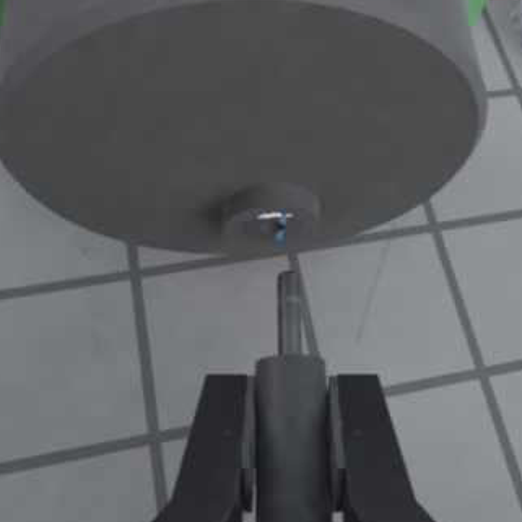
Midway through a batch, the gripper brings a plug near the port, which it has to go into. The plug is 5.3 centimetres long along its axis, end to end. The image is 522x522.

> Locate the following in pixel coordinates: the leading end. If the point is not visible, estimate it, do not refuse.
[288, 273]
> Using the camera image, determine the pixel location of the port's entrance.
[272, 227]
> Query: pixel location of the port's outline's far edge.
[272, 232]
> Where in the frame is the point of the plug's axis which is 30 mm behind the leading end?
[293, 480]
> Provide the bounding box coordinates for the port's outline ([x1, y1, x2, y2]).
[259, 222, 285, 232]
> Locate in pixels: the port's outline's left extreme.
[259, 228]
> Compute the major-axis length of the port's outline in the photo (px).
26 px
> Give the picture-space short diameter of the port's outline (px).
11 px
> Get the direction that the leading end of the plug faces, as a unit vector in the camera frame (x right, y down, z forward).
[-0.02, -0.91, 0.42]
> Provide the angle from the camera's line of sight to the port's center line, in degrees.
65 deg
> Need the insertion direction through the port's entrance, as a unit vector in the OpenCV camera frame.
[-0.08, -0.91, 0.40]
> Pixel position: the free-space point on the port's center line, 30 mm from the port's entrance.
[286, 421]
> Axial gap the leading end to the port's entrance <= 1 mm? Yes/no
No
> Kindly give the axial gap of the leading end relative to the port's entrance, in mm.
8 mm
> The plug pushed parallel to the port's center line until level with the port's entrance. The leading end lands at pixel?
[284, 228]
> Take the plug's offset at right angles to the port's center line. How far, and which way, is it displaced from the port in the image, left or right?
2 mm right
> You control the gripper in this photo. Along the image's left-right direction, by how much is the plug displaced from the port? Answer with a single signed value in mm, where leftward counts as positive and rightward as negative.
-2 mm
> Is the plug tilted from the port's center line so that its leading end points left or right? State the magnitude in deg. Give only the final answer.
Right, 3 deg
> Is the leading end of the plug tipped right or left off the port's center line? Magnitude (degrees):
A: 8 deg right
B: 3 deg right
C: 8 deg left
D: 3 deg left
B
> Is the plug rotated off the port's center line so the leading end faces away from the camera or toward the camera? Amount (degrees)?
Away, 1 deg
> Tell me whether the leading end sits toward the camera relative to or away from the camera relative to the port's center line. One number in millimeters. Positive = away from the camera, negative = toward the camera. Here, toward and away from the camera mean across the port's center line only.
1
